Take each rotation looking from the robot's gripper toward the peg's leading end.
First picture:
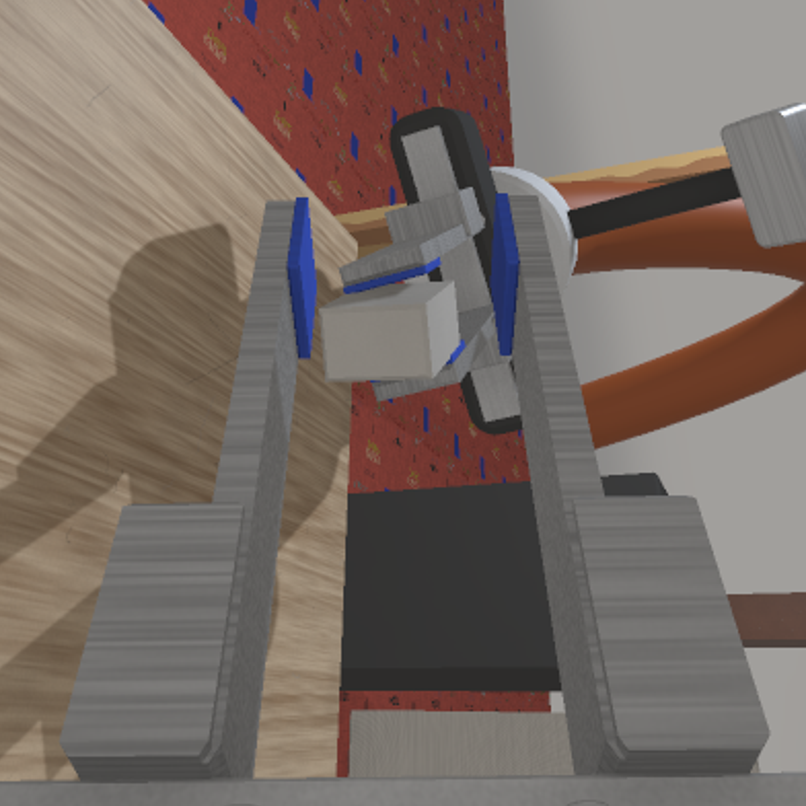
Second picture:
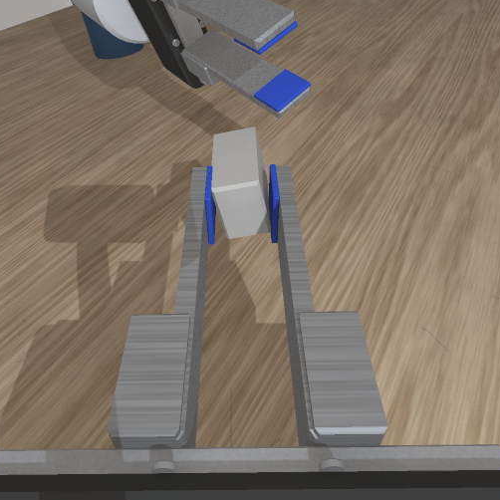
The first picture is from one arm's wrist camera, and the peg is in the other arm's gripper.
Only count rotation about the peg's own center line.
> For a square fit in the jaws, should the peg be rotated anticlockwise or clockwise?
clockwise
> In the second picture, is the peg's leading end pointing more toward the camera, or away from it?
away
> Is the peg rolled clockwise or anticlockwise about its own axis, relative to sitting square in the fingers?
anticlockwise
